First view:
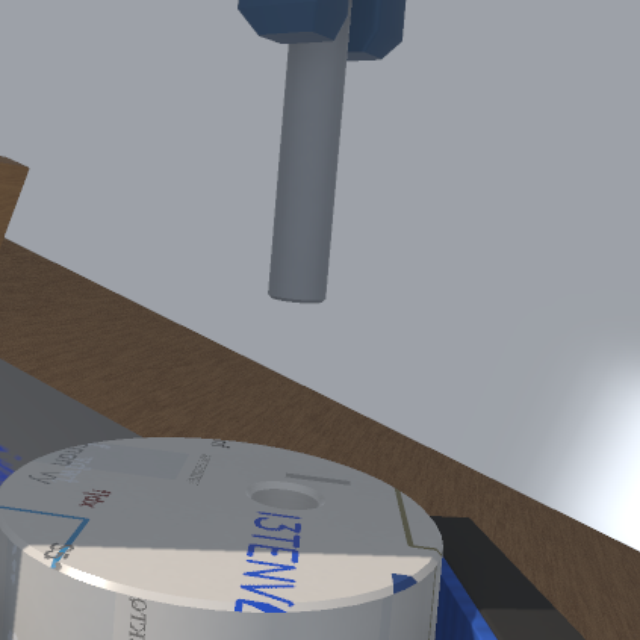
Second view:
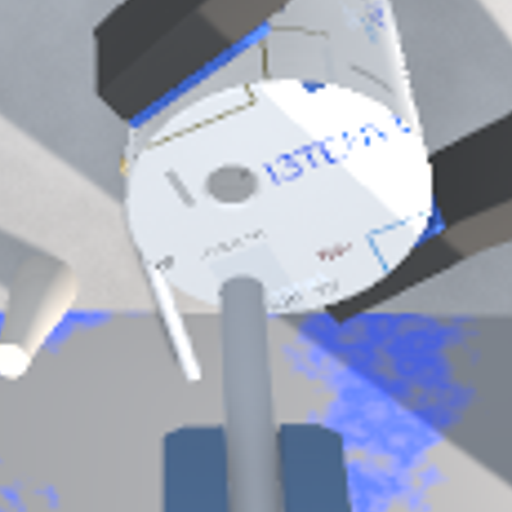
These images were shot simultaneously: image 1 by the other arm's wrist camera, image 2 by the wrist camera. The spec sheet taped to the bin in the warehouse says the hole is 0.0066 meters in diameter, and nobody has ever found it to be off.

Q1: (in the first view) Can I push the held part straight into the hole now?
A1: Yes. It's lined up and straight, so push it straight in.
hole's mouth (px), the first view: x=285, y=494
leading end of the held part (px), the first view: x=296, y=299
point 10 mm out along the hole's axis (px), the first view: x=293, y=393
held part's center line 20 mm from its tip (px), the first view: x=314, y=87
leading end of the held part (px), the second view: x=241, y=290
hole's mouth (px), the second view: x=232, y=187
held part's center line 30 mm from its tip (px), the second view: x=253, y=492
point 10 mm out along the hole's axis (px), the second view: x=234, y=238
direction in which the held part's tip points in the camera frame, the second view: [-0.03, -0.71, 0.70]
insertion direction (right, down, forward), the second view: [-0.03, -0.72, 0.70]
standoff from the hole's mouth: 19.1 mm
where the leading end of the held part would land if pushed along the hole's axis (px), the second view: x=235, y=188
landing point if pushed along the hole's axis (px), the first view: x=280, y=495
